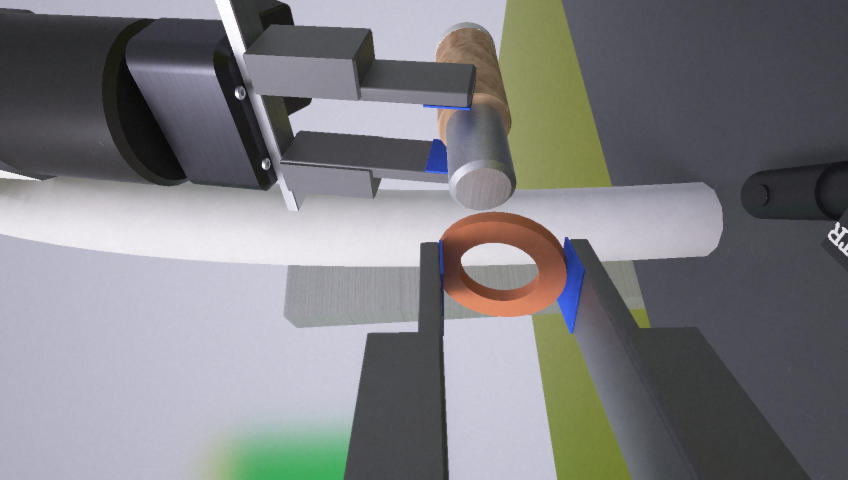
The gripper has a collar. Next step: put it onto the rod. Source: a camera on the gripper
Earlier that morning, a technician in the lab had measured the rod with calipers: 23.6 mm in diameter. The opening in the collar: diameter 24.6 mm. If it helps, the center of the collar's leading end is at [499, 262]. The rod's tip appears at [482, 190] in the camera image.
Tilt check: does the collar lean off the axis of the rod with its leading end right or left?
right
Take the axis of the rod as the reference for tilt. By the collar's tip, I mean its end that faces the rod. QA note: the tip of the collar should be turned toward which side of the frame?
Left
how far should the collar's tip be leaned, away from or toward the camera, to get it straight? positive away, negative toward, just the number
-9.4°
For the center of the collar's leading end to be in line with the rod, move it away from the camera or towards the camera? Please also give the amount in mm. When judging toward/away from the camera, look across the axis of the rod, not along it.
towards, 5 mm
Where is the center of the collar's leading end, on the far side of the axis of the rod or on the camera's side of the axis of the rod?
far side
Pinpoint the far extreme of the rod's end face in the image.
[485, 209]
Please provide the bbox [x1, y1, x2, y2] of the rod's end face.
[454, 168, 511, 210]
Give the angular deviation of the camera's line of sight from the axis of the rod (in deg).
42.4 degrees
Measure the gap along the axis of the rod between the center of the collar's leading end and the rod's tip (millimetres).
29 mm
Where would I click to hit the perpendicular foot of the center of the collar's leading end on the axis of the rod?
[491, 252]
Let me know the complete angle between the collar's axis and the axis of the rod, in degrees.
15.0 degrees
